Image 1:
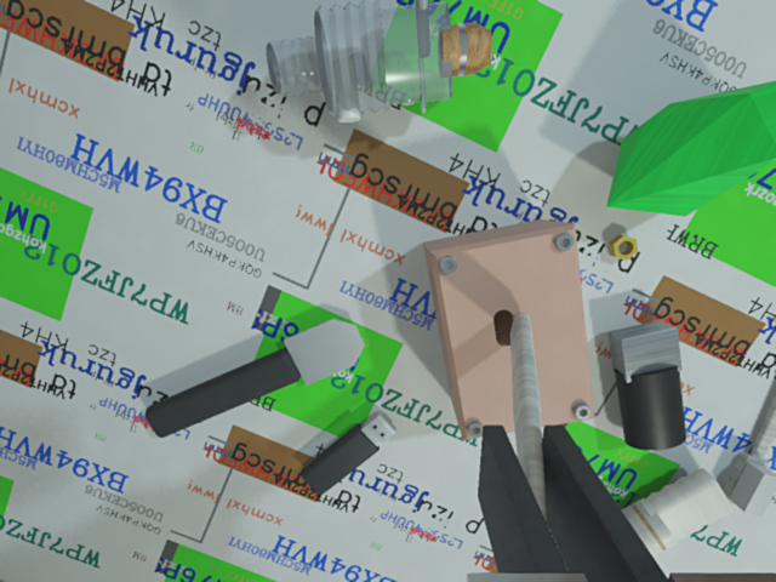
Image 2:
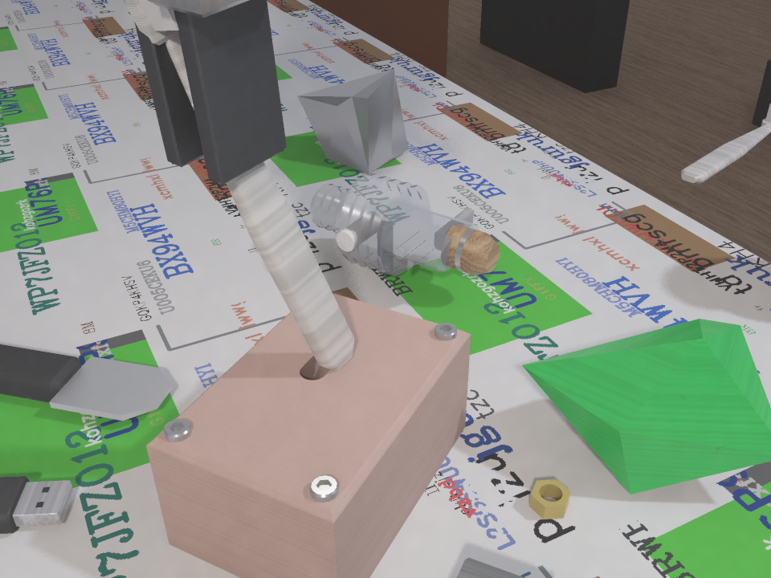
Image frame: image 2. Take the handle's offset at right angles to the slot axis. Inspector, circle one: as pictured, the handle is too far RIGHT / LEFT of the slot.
Right

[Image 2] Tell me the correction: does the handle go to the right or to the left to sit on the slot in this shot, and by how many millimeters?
To the left, 5.7 millimeters

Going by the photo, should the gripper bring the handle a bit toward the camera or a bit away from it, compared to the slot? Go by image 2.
A bit away from the camera, 1.0 mm.

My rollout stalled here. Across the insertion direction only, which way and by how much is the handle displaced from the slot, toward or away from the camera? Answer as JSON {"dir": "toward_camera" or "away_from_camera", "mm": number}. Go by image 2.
{"dir": "toward_camera", "mm": 1.0}

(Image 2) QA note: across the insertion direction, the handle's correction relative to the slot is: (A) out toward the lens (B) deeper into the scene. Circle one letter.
B

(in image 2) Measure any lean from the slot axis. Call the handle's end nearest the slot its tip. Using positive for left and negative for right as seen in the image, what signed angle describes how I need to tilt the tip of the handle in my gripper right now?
19.2°

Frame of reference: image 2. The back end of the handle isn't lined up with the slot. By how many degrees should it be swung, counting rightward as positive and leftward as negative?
+19.2°

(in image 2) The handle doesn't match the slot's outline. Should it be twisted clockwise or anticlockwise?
anticlockwise

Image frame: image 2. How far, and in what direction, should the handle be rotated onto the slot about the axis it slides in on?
16.5 degrees counterclockwise

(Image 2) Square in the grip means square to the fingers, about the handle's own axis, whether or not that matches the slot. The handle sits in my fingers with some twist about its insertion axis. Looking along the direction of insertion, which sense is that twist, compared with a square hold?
Clockwise

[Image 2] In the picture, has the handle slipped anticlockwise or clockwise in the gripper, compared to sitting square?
clockwise

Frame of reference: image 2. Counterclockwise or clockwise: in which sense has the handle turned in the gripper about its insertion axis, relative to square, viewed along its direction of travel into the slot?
Clockwise
